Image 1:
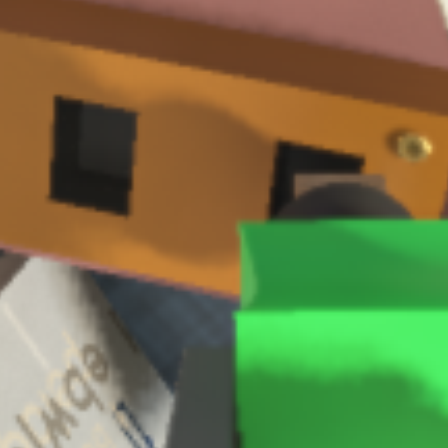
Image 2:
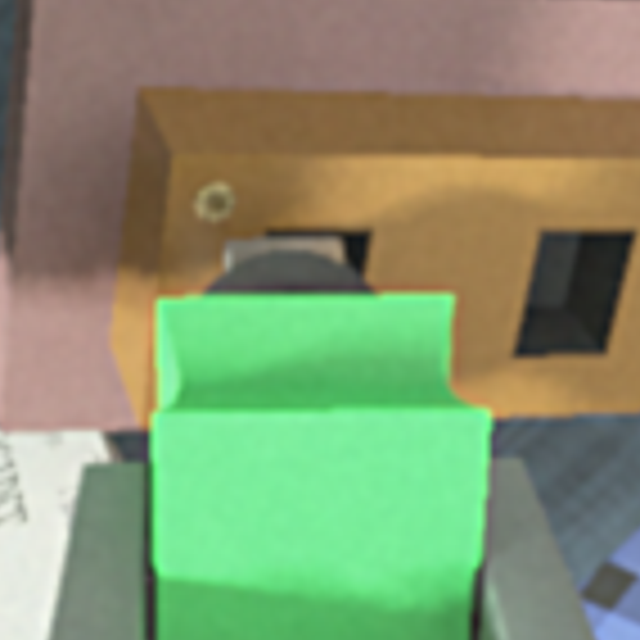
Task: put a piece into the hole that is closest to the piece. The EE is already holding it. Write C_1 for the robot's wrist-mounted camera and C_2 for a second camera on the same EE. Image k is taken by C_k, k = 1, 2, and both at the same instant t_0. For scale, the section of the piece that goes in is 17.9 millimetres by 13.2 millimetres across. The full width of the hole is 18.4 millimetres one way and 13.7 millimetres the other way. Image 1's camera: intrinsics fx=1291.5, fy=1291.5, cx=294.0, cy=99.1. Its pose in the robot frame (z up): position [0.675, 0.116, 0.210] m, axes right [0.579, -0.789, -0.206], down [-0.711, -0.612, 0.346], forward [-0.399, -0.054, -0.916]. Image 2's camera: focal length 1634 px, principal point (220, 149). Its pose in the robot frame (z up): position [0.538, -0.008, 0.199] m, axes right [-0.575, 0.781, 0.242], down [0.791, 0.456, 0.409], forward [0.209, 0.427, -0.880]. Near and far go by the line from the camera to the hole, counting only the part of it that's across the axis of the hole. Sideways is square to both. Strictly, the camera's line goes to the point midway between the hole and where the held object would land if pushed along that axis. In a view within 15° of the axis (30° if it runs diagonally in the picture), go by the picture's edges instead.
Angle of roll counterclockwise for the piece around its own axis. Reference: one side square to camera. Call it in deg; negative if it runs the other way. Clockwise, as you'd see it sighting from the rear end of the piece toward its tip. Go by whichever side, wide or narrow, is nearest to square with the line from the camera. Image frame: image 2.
-6

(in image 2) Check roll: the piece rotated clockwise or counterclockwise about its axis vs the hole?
Counterclockwise

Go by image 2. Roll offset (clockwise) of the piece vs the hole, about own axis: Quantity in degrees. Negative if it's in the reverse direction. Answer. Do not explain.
-7

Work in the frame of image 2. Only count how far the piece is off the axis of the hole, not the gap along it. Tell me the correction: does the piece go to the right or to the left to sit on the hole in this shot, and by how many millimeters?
To the right, 3.3 millimeters

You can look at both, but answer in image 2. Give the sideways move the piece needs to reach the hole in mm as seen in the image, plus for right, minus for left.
+3.3 mm

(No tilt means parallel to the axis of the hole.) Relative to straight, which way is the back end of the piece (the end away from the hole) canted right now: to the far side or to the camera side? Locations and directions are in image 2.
Camera side

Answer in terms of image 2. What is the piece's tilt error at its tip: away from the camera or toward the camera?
The tip is off by 8° away from the camera.

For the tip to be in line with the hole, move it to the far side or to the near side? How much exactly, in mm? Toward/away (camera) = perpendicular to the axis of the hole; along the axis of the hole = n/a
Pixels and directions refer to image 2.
3.6 mm to the far side
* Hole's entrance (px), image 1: (313, 202)
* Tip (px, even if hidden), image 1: (338, 225)
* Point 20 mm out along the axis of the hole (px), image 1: (285, 262)
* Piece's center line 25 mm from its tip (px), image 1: (347, 315)
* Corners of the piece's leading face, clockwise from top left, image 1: (296, 174), (381, 173), (378, 273), (296, 274)
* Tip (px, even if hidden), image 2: (281, 304)
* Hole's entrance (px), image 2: (309, 297)
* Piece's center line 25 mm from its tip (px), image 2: (294, 418)
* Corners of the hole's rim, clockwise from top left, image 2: (265, 229), (373, 229), (350, 362), (245, 364)
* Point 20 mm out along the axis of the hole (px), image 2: (361, 386)
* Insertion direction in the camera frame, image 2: [-0.24, -0.41, 0.88]
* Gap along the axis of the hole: 3.5 mm
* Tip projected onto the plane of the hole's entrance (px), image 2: (273, 289)
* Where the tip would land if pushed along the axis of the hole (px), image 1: (342, 215)
